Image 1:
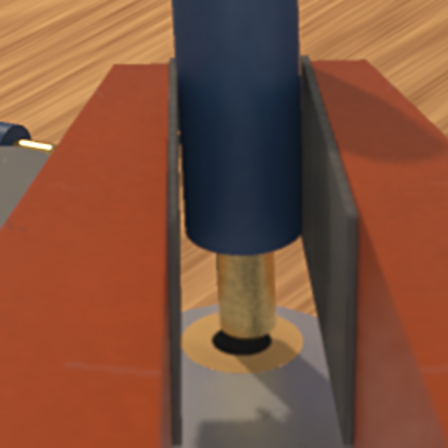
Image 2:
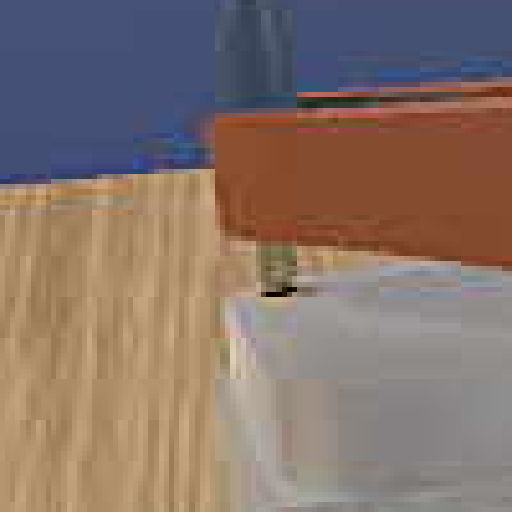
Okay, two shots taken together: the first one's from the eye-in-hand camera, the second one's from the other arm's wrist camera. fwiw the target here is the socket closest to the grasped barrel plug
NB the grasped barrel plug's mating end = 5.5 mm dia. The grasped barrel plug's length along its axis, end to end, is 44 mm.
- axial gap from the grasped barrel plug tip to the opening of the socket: 1.1 mm
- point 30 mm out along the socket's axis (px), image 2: [256, 92]
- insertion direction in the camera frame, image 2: [0.13, 0.94, 0.32]
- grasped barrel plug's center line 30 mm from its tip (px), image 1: [236, 34]
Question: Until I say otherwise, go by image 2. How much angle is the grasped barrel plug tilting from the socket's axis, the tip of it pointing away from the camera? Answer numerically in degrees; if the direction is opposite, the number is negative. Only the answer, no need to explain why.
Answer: 2
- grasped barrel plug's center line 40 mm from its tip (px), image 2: [252, 17]
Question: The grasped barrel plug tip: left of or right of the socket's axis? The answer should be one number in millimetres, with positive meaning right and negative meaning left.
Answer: 0.3
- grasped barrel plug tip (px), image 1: [248, 329]
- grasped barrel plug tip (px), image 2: [279, 284]
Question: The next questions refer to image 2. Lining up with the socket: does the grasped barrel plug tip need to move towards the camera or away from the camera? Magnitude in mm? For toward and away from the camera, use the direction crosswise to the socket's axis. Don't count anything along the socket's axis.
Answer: towards, 0.6 mm
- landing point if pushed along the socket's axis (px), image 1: [248, 339]
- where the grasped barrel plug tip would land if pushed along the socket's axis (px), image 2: [280, 291]
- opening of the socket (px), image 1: [241, 340]
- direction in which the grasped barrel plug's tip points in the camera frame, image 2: [0.12, 0.93, 0.35]
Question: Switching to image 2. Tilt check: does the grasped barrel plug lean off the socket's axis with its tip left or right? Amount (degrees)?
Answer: left, 1 degree
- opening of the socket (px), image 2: [278, 292]
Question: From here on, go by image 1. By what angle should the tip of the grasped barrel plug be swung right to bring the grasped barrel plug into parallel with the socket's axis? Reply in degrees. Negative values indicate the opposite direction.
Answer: -1
